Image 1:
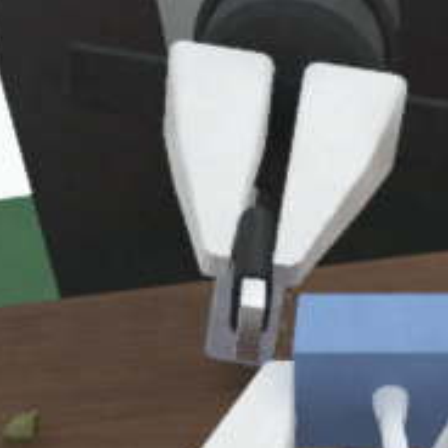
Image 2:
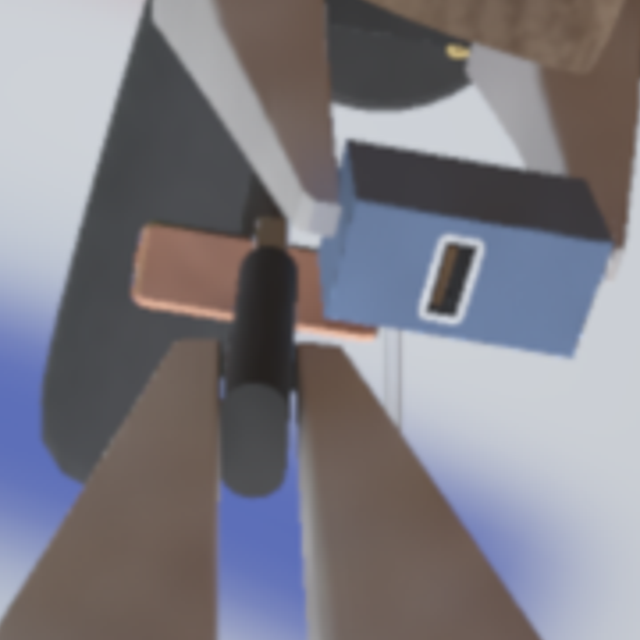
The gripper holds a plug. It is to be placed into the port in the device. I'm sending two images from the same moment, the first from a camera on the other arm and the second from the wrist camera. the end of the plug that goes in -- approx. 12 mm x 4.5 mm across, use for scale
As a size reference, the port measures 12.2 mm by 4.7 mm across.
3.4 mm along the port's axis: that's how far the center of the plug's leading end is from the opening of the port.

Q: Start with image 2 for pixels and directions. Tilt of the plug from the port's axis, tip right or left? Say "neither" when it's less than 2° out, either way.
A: Right

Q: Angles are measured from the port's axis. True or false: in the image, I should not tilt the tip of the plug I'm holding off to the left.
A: False

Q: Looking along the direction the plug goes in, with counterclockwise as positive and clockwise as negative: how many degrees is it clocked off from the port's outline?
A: 9°

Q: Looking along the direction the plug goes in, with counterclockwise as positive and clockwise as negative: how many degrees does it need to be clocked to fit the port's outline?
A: -9°

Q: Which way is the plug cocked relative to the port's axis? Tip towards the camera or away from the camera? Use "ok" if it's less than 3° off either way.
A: Away

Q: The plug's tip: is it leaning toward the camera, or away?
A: away

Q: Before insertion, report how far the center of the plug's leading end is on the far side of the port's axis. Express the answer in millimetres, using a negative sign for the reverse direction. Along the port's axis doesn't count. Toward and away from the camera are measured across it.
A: -9.9

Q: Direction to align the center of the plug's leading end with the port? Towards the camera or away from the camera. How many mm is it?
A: 9.9 mm away
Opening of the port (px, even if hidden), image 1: (388,339)
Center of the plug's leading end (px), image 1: (249,334)
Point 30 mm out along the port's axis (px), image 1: (386,266)
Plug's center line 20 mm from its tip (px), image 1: (251,288)
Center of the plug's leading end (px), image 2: (271,256)
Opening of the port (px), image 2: (451,279)
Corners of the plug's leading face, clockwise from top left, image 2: (257,216), (290,218), (286,295), (254,293)
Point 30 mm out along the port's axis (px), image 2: (480,400)
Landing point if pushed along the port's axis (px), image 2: (271,244)
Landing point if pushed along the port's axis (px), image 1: (247,343)

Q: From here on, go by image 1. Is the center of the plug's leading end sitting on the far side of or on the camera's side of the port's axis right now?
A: Far side

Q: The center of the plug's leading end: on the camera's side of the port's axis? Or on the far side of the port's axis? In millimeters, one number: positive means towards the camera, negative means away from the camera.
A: -3.2
